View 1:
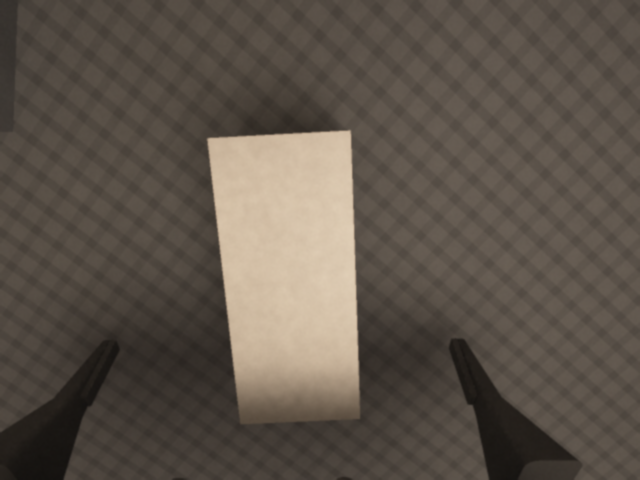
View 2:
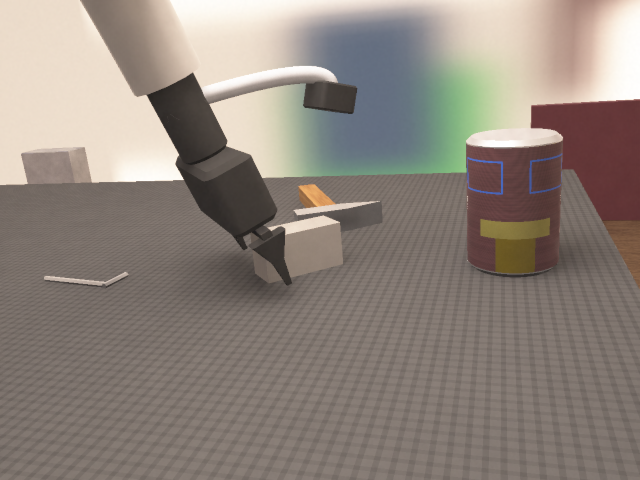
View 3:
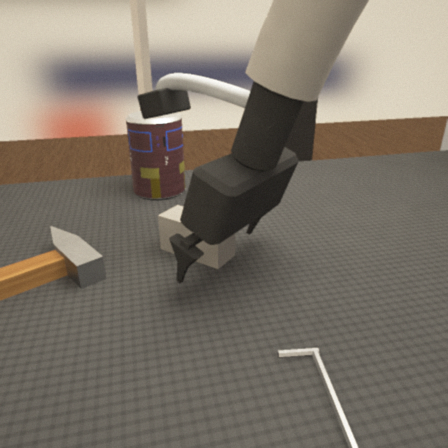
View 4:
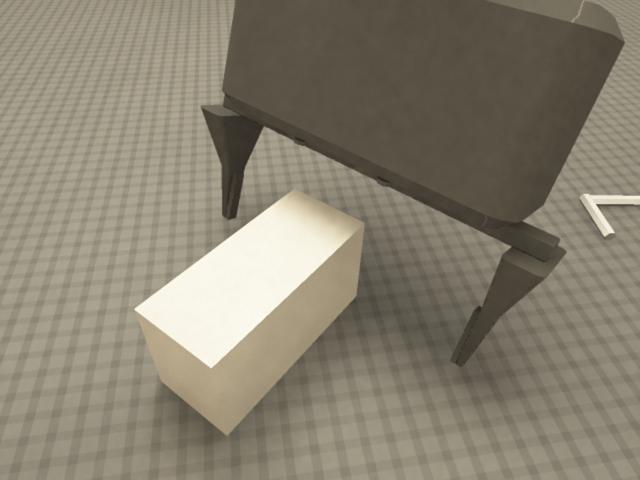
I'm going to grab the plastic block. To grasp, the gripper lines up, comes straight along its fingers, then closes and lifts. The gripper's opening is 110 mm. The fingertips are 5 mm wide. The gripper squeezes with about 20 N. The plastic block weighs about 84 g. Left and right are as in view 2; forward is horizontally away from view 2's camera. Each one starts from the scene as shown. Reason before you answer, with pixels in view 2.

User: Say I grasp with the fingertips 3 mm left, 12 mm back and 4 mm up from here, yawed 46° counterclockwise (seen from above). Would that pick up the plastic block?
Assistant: Open fingertips: (204, 263) and (319, 267)
Their height above the table: 13 mm
Way in: clear.
The fingers overlap it by 27 mm from their tips.
They meet a corner or a slope.
That's too steep for friction to hold.
Answer: No.

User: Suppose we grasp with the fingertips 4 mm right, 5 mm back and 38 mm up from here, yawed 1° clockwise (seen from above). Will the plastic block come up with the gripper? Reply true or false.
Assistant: Open fingertips: (245, 212) and (286, 240)
Their height above the table: 47 mm
Way in: clear.
Between the pads: nothing. They close 7 mm short of it.
Answer: false

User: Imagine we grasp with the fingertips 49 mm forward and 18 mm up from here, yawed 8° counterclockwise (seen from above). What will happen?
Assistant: Open fingertips: (242, 219) and (295, 241)
Their height above the table: 28 mm
Way in: a finger hits the plastic block at (288, 230).
Answer: A finger hits the plastic block on the way in.
